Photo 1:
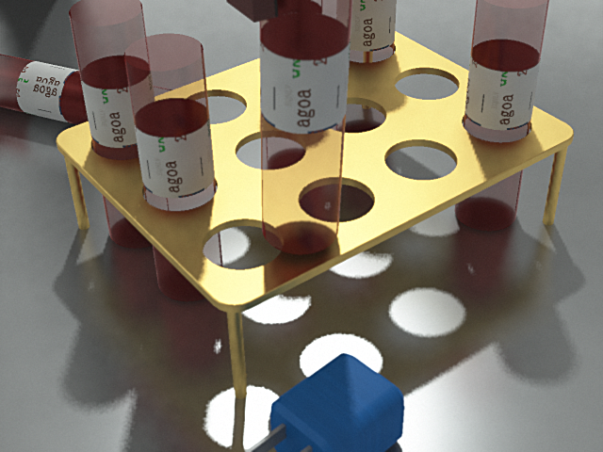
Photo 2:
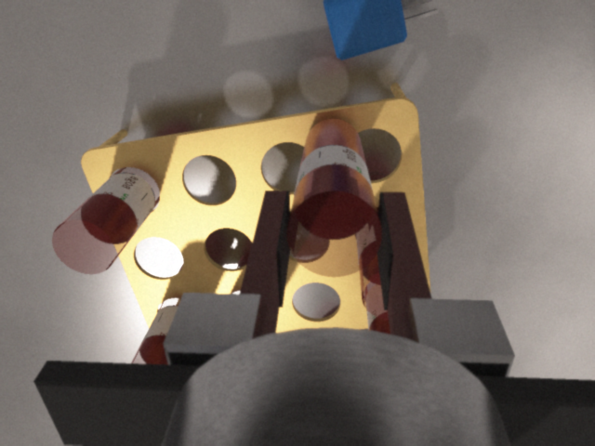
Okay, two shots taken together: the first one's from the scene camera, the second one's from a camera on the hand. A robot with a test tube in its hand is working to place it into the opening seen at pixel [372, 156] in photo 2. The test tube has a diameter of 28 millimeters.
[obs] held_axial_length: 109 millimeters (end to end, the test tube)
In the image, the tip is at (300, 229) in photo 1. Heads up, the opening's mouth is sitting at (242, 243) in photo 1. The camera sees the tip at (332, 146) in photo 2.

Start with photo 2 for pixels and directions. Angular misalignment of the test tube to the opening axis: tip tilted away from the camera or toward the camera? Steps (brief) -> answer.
If it were straight, the test tube would be seen about 19° from end-on
It's seen about 14° from end-on
Its tail end leans 19 - 14 = 5° toward the camera, so its tip points away from the camera
Answer: Away

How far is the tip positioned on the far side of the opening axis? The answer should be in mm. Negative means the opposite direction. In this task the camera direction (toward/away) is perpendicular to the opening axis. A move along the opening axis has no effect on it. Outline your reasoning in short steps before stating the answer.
Photo 2: tip at (332, 146), opening at (372, 156)
Photo 1: tip at (300, 229), opening at (242, 243)
Let g be the gap along the axis, d the offset away from photo 2's camera, and s the offset to the right in photo 2
s ≈ -19.3 mm
In photo 2 it looks -9.5 mm out along the axis: 0.35 g + 0.93 d + 0.1 s = -9.5
In photo 1 it looks 3.5 mm out along the axis: 0.78 g + 0.55 d - 0.31 s = 3.5
Solving: g = 3.5 mm, d = -9.4 mm
Answer: -9.4

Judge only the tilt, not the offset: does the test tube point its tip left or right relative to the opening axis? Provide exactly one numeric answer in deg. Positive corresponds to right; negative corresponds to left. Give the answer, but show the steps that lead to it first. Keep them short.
Tip at (332, 146)
50 mm back along its center line: (333, 176)
If it were straight, that would be at (332, 185)
The difference has a component of 1.7 px right
At about 2.45 px/mm, that's 1.7 / 2.45 = 0.7 mm
Its tail end leans asin(0.7 / 50) = 1° that way, so its tip points left
Answer: -1
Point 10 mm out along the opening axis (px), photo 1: (241, 221)
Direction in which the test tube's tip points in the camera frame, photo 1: [-0.02, 0.74, 0.68]
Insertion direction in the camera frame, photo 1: [0.02, 0.78, 0.62]
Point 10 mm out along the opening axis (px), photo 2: (374, 163)
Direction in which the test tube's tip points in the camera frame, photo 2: [0.06, -0.39, 0.92]
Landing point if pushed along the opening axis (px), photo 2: (332, 144)
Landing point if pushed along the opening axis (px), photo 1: (300, 236)
